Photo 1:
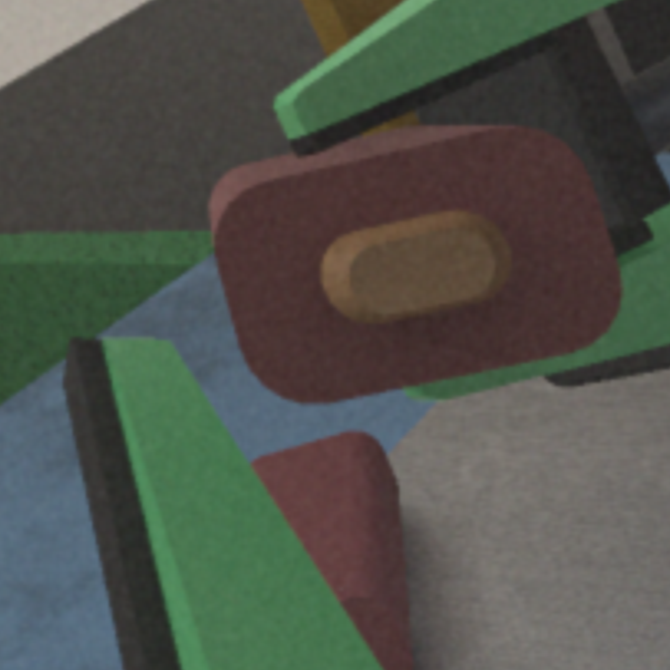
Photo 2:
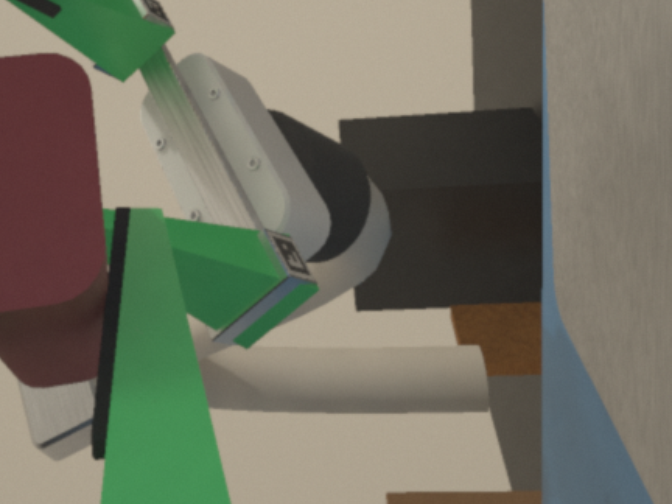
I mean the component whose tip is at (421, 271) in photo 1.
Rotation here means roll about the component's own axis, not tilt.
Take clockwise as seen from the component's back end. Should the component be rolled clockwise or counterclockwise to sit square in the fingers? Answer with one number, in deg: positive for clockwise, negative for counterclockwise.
9

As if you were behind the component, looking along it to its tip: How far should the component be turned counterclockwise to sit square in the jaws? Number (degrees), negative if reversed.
-9

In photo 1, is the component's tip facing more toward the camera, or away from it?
toward
